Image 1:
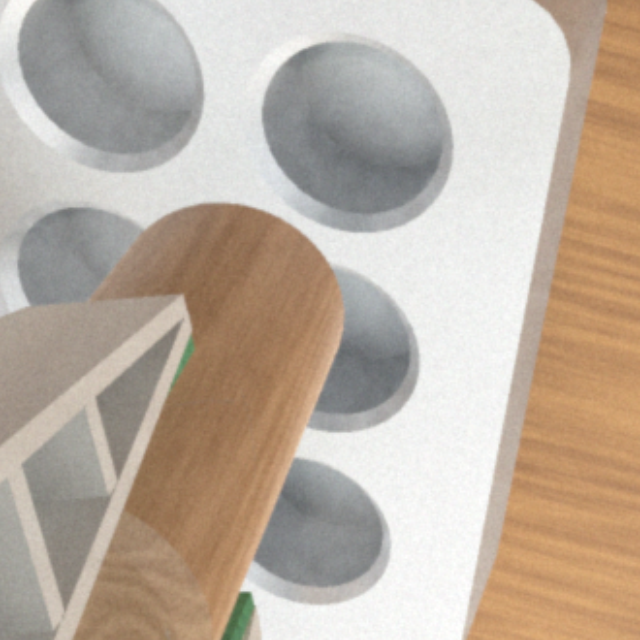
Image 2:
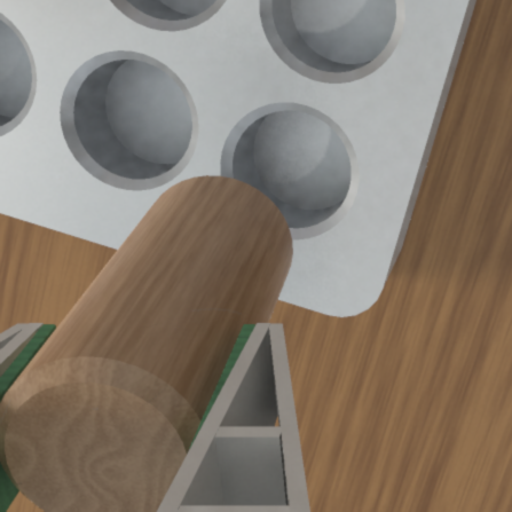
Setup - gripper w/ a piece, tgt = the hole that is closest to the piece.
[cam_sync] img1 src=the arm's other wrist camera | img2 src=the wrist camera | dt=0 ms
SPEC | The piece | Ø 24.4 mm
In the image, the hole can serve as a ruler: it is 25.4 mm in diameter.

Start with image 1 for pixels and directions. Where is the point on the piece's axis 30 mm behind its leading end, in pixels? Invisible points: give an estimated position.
(156, 437)
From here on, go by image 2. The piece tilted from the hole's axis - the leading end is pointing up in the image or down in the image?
Up
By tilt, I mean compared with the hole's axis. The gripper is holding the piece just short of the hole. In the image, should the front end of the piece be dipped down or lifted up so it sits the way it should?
down
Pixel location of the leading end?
(221, 239)
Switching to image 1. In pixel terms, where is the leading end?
(235, 299)
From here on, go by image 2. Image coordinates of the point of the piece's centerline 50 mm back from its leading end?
(124, 410)
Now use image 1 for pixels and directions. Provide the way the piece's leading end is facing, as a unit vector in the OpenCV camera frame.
[0.00, -0.41, 0.91]
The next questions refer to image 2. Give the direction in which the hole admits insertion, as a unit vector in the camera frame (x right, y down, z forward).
[0.06, -0.27, 0.96]
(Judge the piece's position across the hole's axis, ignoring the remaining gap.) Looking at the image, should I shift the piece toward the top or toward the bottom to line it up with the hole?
Shift it toward the top of the image.
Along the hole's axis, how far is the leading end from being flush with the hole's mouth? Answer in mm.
45 mm
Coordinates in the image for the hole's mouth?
(289, 172)
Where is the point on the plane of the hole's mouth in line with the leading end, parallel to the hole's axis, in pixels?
(287, 180)
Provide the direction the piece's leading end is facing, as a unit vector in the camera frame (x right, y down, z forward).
[0.00, -0.41, 0.91]
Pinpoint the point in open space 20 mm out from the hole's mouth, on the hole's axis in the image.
(264, 194)
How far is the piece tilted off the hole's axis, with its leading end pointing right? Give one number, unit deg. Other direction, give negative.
-3
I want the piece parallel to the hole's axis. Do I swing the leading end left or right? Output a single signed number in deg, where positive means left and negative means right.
-3
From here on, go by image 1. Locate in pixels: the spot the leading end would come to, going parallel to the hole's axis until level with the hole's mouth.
(360, 138)
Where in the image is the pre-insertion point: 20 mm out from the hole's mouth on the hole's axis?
(297, 198)
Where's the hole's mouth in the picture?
(347, 135)
